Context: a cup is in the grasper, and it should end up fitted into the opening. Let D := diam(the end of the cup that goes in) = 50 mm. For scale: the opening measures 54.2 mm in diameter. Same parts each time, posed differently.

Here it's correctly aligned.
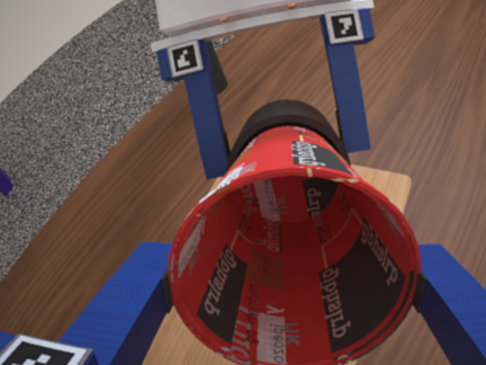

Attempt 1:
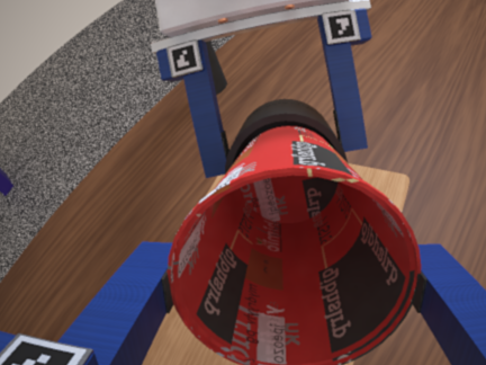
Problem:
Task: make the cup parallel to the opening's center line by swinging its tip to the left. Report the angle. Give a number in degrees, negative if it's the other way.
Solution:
0

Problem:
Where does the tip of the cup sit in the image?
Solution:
(288, 177)

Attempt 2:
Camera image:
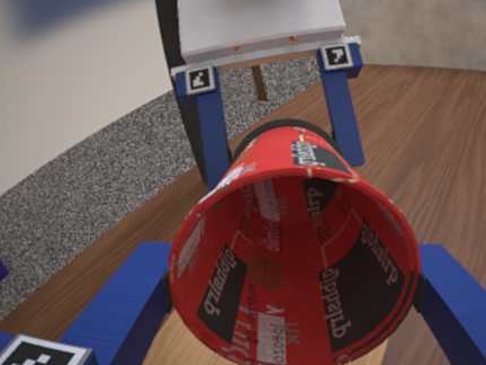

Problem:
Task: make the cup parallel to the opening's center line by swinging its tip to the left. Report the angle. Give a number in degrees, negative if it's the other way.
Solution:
0

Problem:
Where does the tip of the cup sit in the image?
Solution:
(288, 177)

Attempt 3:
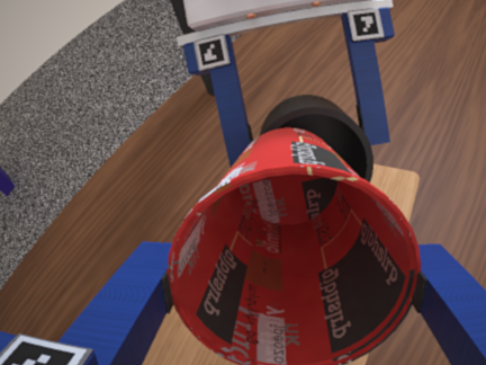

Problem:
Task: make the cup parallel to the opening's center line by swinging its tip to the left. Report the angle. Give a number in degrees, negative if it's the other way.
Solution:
0

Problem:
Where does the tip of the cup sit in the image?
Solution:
(288, 179)

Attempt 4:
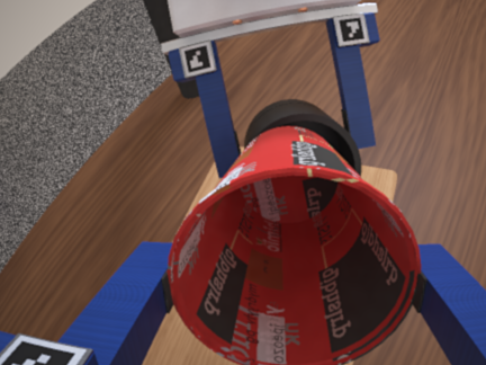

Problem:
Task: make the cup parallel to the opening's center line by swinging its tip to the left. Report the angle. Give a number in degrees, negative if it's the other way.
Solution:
+5

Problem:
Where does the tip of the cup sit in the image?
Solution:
(288, 177)

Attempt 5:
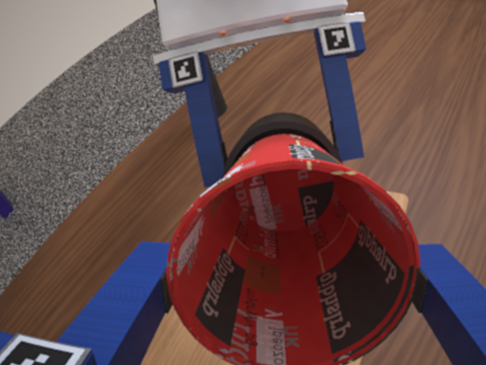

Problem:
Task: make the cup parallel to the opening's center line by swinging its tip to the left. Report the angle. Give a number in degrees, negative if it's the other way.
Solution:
-1

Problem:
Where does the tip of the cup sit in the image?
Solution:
(284, 185)
